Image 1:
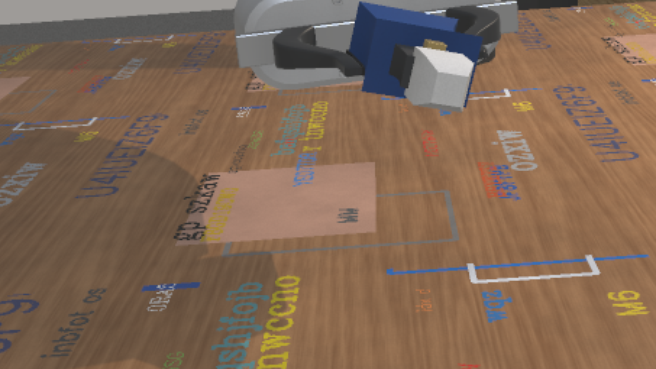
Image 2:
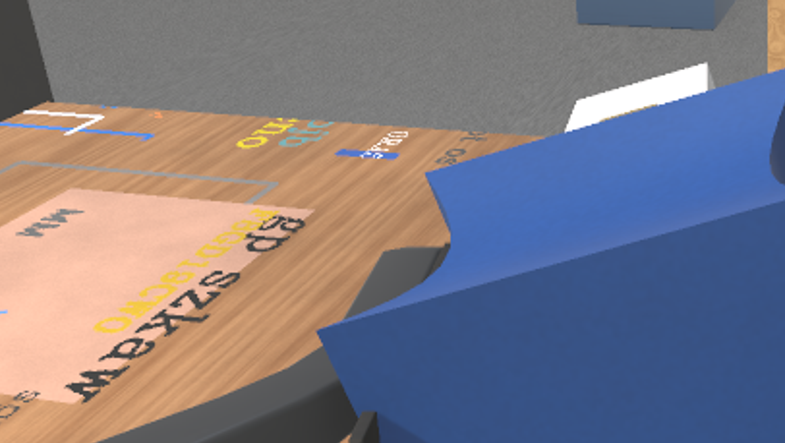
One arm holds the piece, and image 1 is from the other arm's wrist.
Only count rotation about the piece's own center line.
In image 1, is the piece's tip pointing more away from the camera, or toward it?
toward
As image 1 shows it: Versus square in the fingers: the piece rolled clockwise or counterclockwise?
clockwise
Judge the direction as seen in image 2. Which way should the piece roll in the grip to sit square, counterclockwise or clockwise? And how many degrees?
clockwise, 17°
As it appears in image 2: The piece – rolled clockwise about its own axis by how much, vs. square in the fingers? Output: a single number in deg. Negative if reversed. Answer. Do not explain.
-17
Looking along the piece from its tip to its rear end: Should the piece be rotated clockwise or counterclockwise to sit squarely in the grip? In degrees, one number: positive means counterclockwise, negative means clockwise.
+17
